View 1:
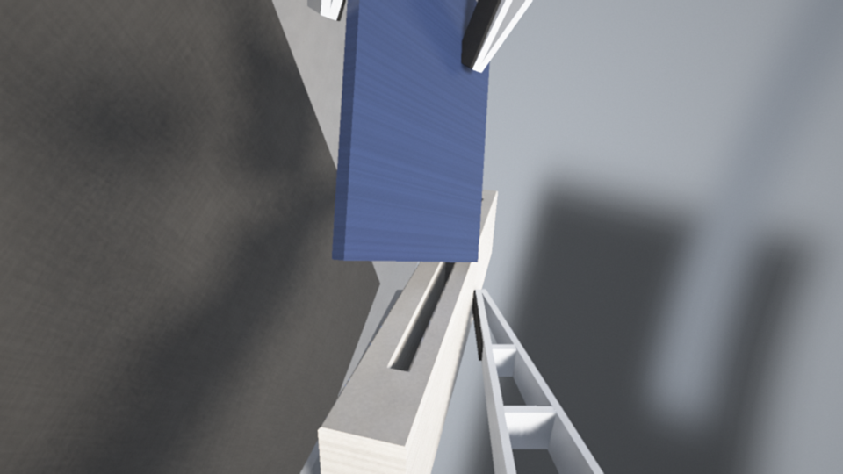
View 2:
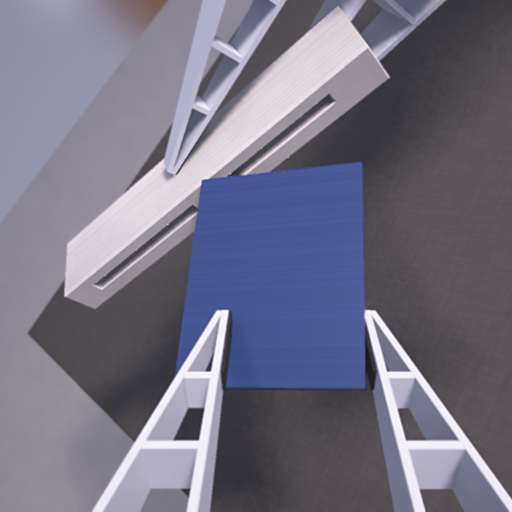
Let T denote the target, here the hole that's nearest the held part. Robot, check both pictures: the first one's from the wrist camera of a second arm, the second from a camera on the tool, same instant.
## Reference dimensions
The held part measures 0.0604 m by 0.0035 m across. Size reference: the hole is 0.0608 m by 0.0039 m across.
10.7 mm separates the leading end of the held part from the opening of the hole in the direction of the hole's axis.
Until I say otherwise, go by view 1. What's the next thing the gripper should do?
Swing the held part's rear end 23.7 degrees closer to the camera, pivoting on its leading end. Twist it 21.0 degrees counterclockwise, as seen from its rear end. Shift the held part 4 mm right and 1 mm closer to the camera. Then slide it straight in.
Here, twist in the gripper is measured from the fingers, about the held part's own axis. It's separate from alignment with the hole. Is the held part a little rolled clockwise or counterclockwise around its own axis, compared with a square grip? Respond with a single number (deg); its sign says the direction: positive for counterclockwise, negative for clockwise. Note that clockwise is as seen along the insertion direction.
15.2
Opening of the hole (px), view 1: (431, 298)
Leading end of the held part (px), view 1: (419, 261)
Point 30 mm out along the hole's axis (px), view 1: (436, 191)
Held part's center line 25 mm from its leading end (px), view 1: (425, 166)
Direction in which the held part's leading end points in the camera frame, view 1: [-0.06, 1.00, -0.01]
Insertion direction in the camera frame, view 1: [-0.03, 0.92, 0.39]
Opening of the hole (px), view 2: (267, 150)
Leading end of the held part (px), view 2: (279, 173)
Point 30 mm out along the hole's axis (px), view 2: (285, 203)
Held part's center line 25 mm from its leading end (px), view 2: (275, 234)
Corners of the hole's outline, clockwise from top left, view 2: (205, 195), (329, 94), (335, 101), (212, 200)
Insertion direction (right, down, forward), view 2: [-0.22, -0.73, 0.65]
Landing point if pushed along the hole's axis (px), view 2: (273, 155)
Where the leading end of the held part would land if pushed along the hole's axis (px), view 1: (418, 297)
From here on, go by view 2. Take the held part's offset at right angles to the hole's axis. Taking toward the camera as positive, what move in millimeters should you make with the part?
3 mm
